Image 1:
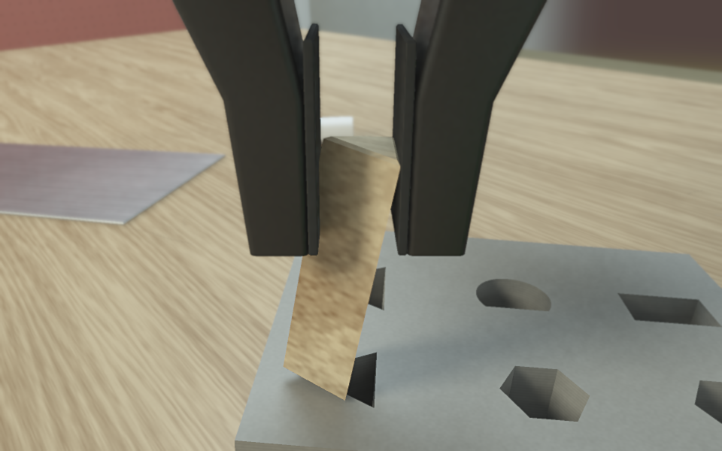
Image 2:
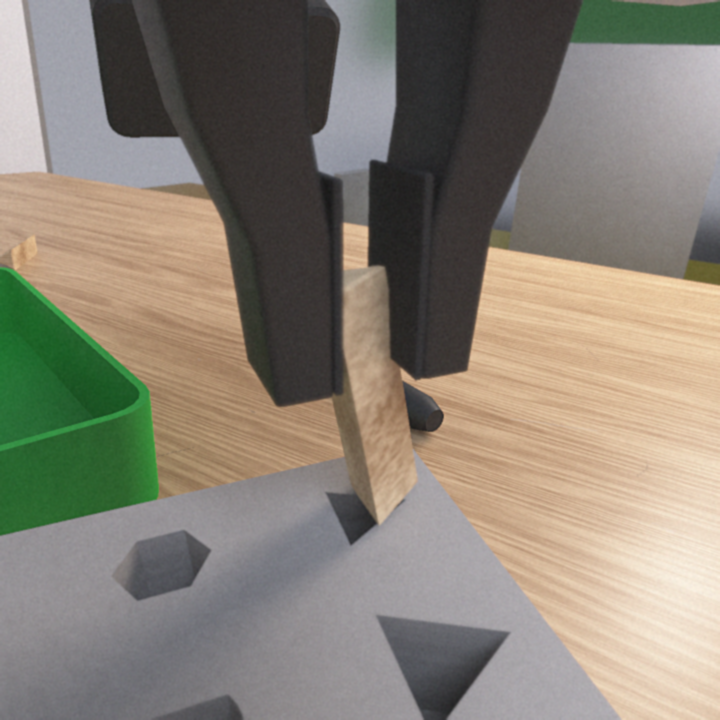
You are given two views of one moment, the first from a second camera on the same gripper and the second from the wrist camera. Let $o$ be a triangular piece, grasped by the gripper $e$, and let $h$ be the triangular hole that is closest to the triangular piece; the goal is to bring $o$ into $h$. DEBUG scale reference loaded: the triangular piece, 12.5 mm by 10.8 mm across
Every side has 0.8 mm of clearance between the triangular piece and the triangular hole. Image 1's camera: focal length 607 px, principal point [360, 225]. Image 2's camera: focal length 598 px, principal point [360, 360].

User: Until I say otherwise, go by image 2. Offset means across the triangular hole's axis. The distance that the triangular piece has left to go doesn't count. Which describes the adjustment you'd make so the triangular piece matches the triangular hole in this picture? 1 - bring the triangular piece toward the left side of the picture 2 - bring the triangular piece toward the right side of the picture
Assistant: 1
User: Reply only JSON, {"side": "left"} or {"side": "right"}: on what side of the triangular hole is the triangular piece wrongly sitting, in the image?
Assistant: {"side": "right"}
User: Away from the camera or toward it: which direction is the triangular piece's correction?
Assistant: Toward the camera.
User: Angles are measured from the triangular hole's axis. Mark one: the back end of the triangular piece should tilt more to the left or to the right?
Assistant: right
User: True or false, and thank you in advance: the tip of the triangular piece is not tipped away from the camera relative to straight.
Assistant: False
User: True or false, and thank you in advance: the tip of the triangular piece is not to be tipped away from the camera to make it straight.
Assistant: True
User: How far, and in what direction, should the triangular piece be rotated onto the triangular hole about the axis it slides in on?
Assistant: 4.3 degrees clockwise
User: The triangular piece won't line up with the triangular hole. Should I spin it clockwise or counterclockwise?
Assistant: Spin it 4.3° clockwise.
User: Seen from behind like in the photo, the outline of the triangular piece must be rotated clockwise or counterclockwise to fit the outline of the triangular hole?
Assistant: clockwise
